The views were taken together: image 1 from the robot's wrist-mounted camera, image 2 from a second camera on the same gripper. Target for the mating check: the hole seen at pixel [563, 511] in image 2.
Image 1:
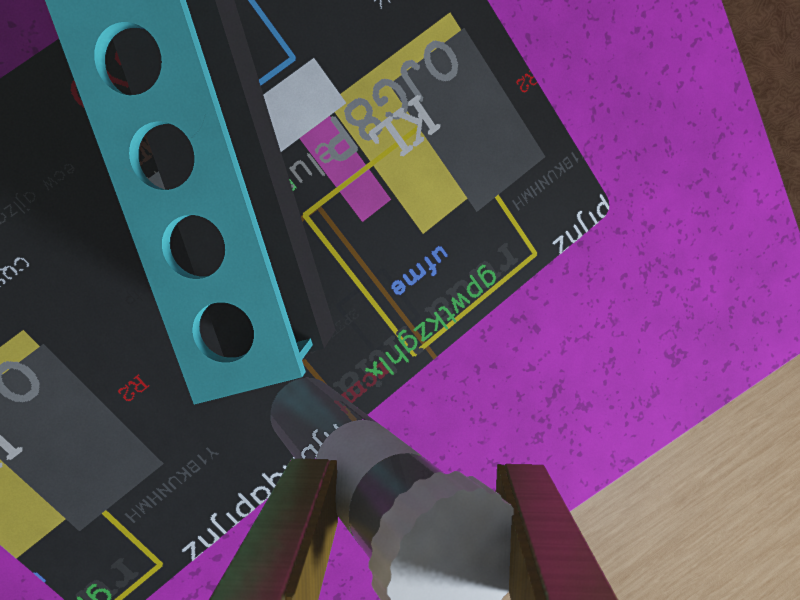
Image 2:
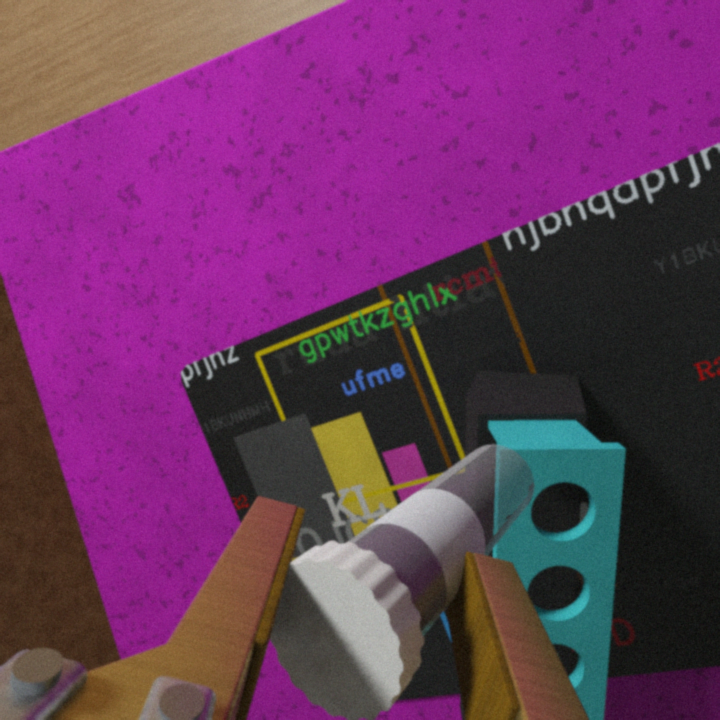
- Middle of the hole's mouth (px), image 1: [223, 332]
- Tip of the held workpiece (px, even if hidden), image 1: [303, 410]
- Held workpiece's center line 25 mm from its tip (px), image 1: [330, 437]
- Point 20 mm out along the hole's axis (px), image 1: [200, 348]
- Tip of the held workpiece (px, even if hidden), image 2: [498, 479]
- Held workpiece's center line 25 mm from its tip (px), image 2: [468, 508]
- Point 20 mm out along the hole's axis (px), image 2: [583, 541]
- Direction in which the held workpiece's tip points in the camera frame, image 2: [0.52, -0.11, 0.84]
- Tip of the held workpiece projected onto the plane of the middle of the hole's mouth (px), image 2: [480, 444]
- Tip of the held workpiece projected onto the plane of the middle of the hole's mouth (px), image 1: [321, 377]
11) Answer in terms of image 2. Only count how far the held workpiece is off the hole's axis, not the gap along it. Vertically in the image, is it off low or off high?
High
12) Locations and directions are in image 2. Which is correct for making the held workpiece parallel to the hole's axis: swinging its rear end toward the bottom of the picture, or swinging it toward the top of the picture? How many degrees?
3° down
